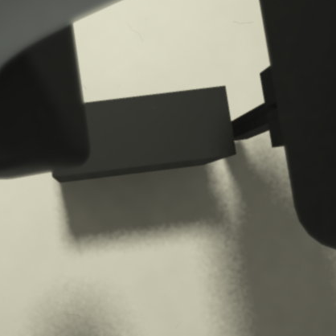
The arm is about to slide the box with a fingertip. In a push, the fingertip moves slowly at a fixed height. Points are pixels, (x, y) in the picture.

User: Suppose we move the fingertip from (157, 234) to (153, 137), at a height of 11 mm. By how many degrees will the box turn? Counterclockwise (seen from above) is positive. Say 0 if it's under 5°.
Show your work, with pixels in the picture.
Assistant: In the picture, it goes mostly up.
The center of mass is at (133, 139). Projected to the push's height, it's at (130, 143).
The push's line passes right of the center of mass.
Pushing up, right of the center of mass, turns it counterclockwise.
Answer: 24
